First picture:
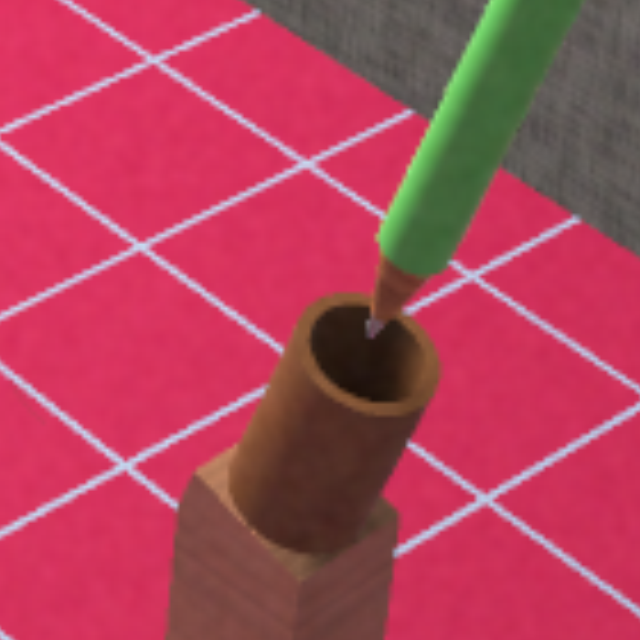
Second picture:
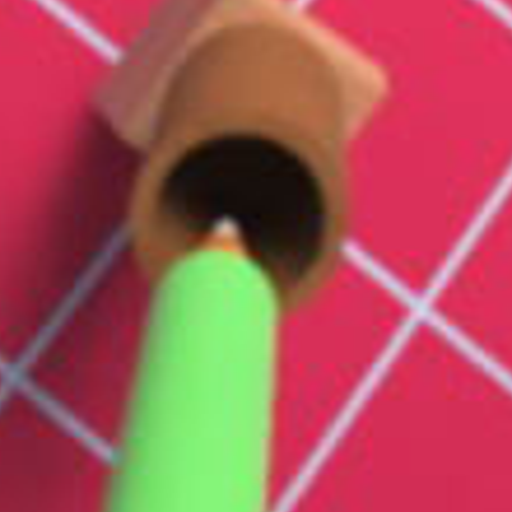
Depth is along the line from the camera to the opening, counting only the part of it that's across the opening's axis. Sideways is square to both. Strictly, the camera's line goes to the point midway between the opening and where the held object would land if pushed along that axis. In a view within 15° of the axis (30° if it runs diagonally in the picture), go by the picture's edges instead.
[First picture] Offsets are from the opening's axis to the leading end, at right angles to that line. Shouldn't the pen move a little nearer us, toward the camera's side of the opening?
No
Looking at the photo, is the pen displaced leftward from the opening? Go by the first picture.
Yes
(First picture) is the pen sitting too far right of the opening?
no
